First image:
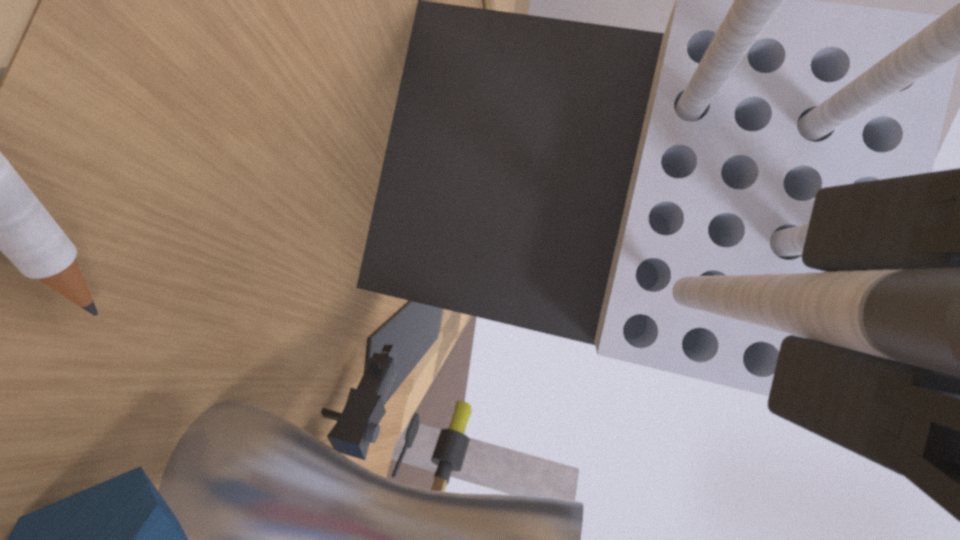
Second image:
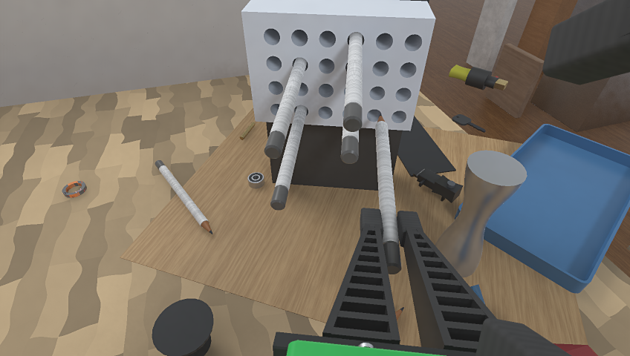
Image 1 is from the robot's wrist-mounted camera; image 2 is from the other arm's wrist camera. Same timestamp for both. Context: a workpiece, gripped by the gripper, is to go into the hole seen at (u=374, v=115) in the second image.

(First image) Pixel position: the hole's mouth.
[653, 274]
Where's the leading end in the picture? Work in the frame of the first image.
[678, 290]
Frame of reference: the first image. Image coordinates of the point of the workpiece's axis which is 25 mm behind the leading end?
[694, 292]
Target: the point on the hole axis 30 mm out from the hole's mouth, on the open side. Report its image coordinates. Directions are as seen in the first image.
[666, 273]
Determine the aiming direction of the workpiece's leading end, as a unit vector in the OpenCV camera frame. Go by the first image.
[0.18, 0.02, 0.98]
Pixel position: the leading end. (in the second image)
[380, 114]
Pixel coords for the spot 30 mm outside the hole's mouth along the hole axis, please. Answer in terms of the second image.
[375, 136]
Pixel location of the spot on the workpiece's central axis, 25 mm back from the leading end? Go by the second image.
[381, 132]
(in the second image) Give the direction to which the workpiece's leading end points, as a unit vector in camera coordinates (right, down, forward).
[0.10, -0.66, 0.74]
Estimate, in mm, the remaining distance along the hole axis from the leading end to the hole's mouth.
10.4 mm
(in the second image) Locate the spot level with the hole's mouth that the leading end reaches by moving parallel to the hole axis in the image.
[380, 107]
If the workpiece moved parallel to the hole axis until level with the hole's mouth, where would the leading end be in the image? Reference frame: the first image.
[673, 290]
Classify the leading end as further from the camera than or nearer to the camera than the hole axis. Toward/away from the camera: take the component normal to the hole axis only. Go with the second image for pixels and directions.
nearer
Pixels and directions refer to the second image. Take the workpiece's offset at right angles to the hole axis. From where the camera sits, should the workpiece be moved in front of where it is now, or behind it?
behind
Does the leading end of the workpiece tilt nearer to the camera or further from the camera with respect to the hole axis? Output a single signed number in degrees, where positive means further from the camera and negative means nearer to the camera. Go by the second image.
0
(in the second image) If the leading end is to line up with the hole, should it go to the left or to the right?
left
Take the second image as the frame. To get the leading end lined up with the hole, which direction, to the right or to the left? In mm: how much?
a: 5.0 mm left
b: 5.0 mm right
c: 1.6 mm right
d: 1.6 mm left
a
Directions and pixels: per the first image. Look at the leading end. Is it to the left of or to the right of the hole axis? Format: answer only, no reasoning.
right
